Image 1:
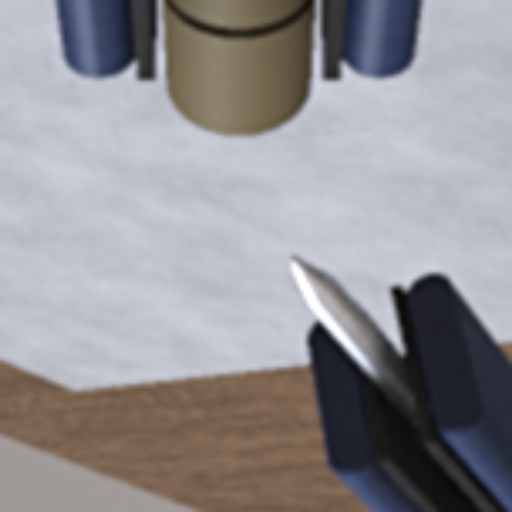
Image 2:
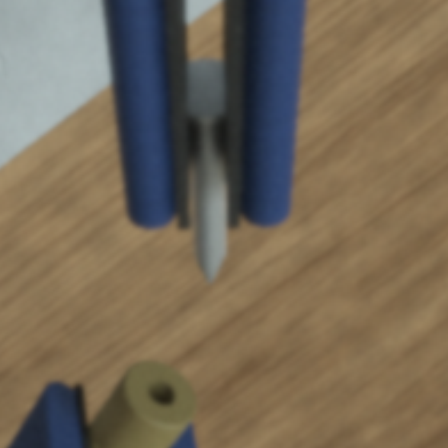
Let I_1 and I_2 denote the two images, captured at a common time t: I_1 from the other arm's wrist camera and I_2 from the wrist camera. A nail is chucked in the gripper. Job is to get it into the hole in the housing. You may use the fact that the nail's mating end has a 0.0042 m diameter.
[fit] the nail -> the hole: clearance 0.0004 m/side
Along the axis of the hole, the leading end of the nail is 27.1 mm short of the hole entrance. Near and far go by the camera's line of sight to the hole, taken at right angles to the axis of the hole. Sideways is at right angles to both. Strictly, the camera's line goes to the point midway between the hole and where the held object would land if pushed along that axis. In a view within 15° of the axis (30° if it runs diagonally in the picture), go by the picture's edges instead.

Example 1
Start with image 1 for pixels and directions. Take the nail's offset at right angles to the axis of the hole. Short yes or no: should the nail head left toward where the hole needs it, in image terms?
Yes
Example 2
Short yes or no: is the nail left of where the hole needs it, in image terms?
No
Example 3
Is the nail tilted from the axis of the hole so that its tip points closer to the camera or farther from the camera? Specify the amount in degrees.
farther, 2 deg
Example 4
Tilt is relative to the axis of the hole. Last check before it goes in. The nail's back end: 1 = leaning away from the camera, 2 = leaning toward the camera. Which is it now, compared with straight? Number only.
2
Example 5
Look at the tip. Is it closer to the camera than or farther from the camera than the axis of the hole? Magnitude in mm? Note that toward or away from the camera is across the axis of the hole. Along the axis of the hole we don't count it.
closer, 0.7 mm
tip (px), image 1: x=292, y=258
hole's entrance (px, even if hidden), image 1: x=239, y=82
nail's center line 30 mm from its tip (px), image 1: x=409, y=393
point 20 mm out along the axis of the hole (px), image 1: x=239, y=211
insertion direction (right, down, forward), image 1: [0.00, -0.56, -0.83]
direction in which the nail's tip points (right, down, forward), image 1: [-0.47, -0.53, -0.70]
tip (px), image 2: x=209, y=282
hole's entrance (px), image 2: x=161, y=392
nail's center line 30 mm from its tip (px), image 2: x=206, y=123
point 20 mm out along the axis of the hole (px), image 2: x=219, y=315
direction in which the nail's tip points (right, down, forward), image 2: [0.02, 0.55, 0.84]
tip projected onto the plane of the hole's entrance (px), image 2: x=130, y=392
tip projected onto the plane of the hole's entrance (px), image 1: x=300, y=89
